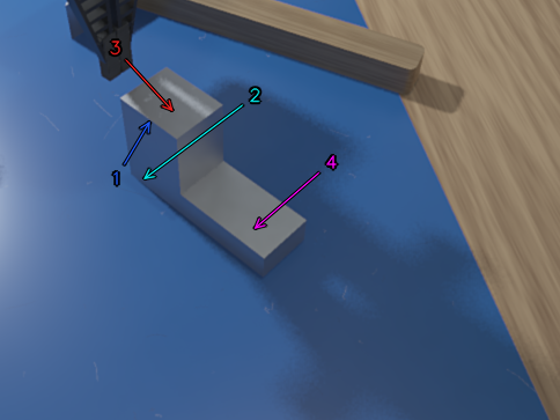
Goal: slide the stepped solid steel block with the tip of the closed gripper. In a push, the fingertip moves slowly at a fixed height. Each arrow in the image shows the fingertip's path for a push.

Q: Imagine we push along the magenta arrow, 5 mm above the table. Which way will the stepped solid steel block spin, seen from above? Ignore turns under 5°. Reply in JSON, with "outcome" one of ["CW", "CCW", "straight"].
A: {"outcome": "CW"}
